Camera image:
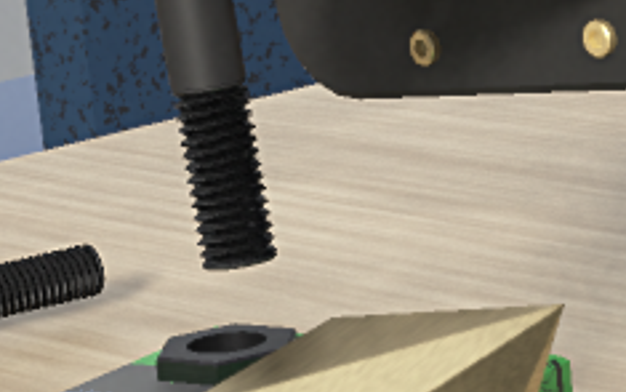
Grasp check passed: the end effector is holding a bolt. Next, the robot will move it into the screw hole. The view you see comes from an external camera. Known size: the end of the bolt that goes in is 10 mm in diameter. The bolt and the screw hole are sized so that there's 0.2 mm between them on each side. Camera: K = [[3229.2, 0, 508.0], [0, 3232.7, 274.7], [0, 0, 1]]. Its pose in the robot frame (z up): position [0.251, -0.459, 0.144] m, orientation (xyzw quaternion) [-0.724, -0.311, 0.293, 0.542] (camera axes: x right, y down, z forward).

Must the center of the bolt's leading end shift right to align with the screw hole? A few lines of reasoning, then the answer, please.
Bottom at (240, 262), screw hole at (226, 342)
Gap along the axis ≈ 10.2 mm
Pushed straight in, it lands at (248, 339)
Its miss has a component of 22.3 px right
Scale that way ≈ 7.86 px/mm
Offset = 22.3 / 7.86 = 2.8 mm
Answer: No

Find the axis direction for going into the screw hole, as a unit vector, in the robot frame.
[0.00, 0.00, -1.00]

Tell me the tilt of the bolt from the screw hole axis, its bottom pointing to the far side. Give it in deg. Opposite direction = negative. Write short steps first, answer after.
If it were straight, the bolt would be seen about 77° from end-on
It's seen about 81° from end-on
Its back end leans 81 - 77 = 4° to the far side, so its bottom points to the near side
Answer: -4

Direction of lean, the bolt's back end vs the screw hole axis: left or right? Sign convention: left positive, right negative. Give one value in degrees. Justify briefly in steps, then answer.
Bottom at (240, 262)
30 mm back along its center line: (199, 29)
If it were straight, that would be at (214, 29)
The difference has a component of 15.1 px left
At about 8.03 px/mm, that's 15.1 / 8.03 = 1.9 mm
Its back end leans asin(1.9 / 30) = 4° that way, so its bottom points right
Answer: 4

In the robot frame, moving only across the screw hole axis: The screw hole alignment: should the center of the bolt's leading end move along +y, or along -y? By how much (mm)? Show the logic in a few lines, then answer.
Move right ≈ -2.8 mm, along [0.55, 0.84, 0.00]
Move to the far side ≈ 0.0 mm, along [-0.84, 0.55, 0.00]
y: -2.8 × 0.84 + 0.0 × 0.55 = -2.4 mm
Answer: 2.4 mm -y
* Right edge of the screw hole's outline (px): (267, 337)
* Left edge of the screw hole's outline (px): (186, 346)
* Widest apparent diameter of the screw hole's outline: 82 px
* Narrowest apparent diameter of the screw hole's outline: 21 px
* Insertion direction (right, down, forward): [0.09, 0.97, 0.24]
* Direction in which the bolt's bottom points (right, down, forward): [0.16, 0.97, 0.18]
